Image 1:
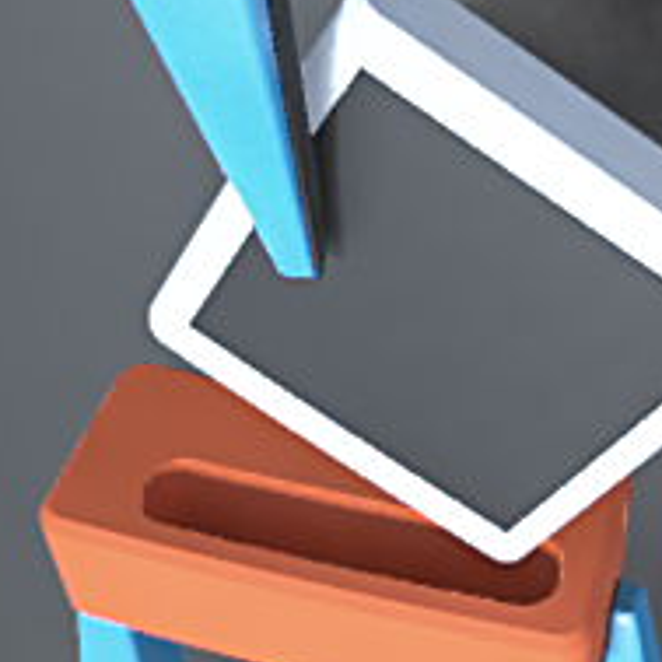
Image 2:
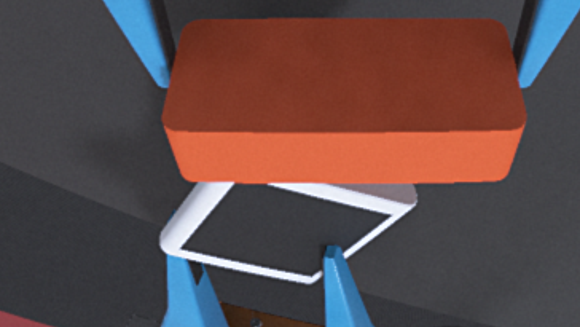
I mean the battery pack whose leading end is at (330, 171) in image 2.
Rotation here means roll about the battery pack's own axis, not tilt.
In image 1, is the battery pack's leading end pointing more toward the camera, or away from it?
Away
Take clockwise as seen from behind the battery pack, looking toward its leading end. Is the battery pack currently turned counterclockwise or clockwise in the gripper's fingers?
Clockwise
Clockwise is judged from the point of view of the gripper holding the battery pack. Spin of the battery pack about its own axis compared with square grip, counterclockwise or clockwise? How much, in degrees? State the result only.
19° clockwise
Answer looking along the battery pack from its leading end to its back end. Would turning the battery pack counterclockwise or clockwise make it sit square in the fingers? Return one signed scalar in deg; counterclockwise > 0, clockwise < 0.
-19
